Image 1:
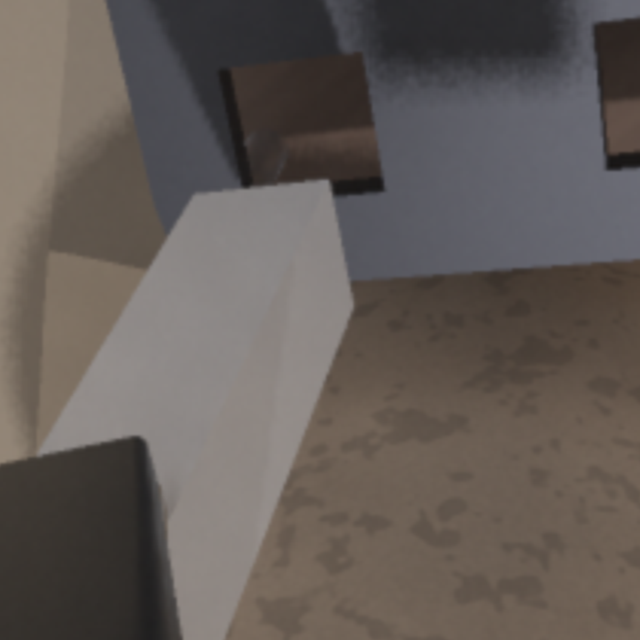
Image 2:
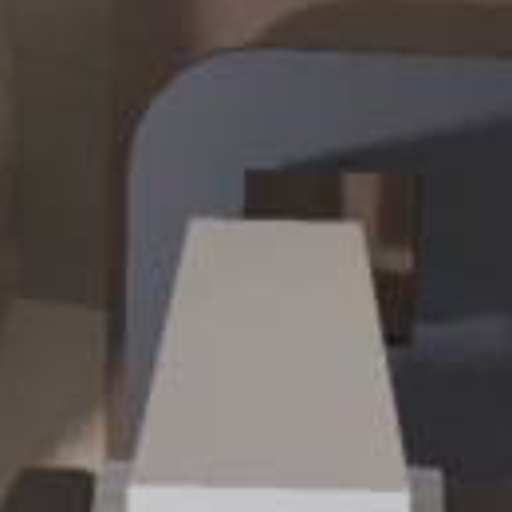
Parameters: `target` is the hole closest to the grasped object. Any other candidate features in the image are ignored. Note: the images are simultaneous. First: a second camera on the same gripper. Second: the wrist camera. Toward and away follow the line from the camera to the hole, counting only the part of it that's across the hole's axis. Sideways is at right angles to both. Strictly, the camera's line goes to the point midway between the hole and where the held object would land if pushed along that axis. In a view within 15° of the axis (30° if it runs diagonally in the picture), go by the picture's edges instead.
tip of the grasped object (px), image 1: (274, 250)
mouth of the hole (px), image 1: (301, 131)
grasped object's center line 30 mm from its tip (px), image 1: (186, 430)
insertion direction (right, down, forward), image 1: [0.28, -0.56, 0.78]
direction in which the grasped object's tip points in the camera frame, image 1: [0.28, -0.56, 0.78]
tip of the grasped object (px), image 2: (273, 304)
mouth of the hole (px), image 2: (329, 258)
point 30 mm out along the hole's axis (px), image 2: (337, 346)
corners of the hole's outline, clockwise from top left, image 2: (244, 168), (421, 175), (412, 347), (238, 340)
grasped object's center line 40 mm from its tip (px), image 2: (270, 459)
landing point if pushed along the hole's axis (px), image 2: (274, 259)
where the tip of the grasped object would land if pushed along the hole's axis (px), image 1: (312, 173)
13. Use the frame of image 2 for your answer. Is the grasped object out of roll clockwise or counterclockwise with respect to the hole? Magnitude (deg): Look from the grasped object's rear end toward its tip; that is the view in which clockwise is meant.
counterclockwise, 1°
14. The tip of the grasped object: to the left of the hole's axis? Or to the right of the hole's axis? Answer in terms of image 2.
left
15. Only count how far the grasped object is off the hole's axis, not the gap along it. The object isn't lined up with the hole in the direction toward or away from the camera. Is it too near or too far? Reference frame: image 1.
Too far
